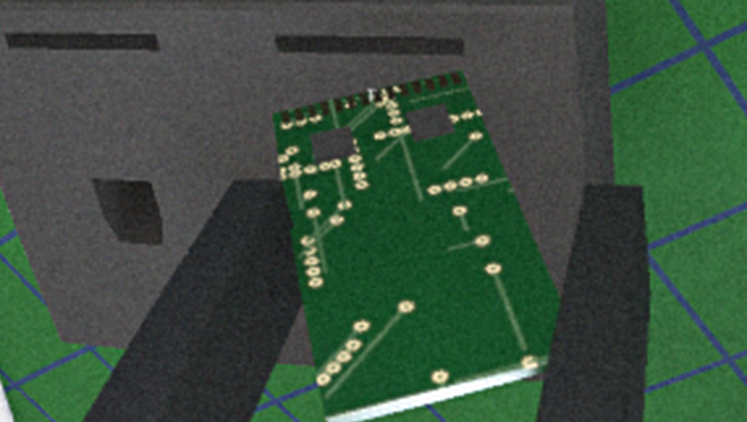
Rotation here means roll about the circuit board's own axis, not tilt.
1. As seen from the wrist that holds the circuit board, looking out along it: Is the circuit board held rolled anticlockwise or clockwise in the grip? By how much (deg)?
0°
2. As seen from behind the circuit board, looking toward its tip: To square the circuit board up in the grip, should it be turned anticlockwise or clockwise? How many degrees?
0°
